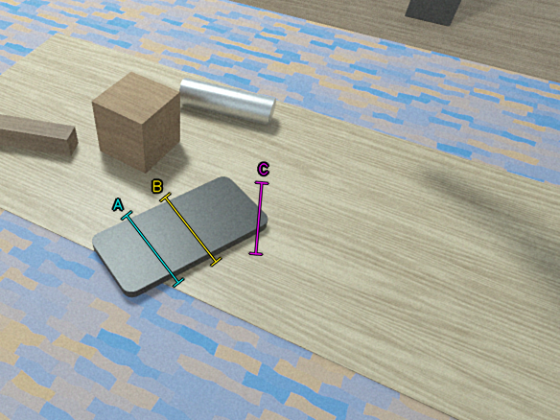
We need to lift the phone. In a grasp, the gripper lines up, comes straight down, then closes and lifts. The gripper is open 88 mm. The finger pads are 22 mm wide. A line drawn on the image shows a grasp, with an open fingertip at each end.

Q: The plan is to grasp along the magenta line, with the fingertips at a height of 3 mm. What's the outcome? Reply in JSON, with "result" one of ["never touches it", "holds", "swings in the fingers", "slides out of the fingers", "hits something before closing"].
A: {"result": "slides out of the fingers"}
